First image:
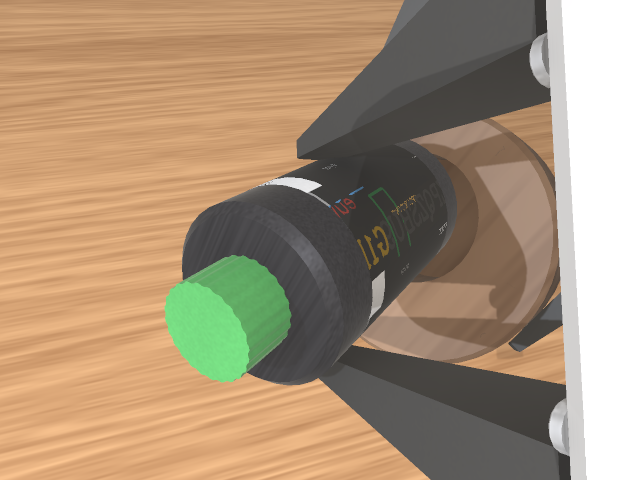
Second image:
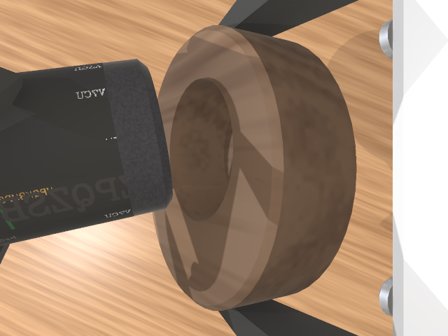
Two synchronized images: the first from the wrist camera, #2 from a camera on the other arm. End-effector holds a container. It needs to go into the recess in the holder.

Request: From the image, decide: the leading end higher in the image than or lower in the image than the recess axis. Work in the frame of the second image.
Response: higher
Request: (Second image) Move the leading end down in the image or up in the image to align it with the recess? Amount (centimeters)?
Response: 0.39 cm down
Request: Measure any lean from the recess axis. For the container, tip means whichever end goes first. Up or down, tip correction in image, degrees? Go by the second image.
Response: Down 12°
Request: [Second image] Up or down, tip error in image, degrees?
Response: Up 12°
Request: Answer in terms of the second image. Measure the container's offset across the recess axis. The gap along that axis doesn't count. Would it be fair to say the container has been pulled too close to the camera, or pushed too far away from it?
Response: pulled
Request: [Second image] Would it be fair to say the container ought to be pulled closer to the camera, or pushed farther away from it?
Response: pushed
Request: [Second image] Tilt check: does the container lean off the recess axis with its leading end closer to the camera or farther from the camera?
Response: closer
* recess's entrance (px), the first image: [412, 217]
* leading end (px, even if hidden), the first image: [393, 201]
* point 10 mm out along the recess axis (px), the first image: [399, 216]
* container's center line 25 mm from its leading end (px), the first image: [352, 229]
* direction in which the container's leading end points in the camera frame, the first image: [0.52, -0.35, 0.78]
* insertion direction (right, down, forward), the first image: [0.53, -0.02, 0.85]
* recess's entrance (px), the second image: [195, 150]
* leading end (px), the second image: [158, 134]
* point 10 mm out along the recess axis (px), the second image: [162, 149]
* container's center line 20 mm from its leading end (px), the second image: [77, 148]
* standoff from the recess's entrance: 1.22 cm
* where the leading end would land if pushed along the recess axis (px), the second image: [200, 136]
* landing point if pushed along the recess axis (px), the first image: [409, 203]
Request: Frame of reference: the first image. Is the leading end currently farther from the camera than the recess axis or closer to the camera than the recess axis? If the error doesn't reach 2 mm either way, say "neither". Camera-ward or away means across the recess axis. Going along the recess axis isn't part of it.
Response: neither
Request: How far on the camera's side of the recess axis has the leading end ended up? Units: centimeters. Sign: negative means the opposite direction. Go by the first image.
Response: -0.15
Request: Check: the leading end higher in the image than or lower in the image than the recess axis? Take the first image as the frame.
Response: higher
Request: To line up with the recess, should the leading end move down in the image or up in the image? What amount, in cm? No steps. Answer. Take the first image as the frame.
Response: 0.43 cm down
